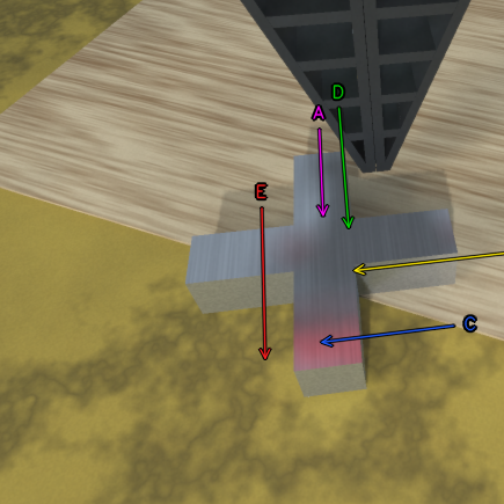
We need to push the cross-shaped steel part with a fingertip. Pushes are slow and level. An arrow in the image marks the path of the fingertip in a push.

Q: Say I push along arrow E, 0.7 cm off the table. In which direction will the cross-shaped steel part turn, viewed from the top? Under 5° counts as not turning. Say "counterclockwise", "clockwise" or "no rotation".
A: counterclockwise
